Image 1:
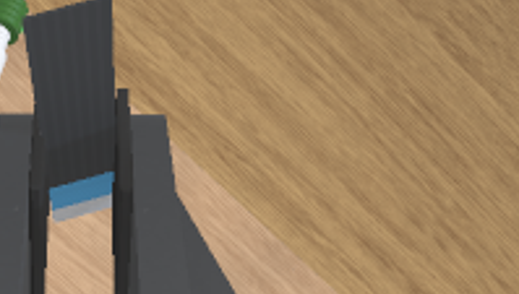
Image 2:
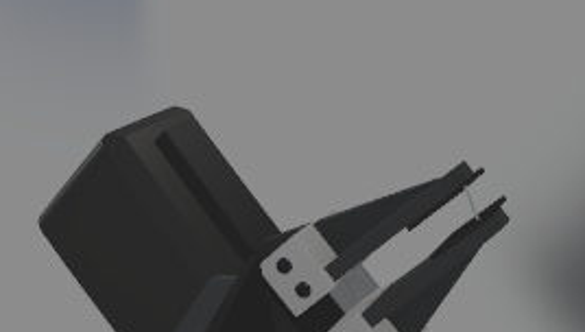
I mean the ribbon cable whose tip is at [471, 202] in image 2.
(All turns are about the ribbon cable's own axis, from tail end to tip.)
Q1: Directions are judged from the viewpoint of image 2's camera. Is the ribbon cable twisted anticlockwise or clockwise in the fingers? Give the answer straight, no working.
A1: Clockwise
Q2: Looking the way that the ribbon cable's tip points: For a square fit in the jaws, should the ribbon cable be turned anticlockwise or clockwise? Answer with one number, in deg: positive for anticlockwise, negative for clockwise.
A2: -17
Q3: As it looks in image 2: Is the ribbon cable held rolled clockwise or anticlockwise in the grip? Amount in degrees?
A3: Clockwise, 17°
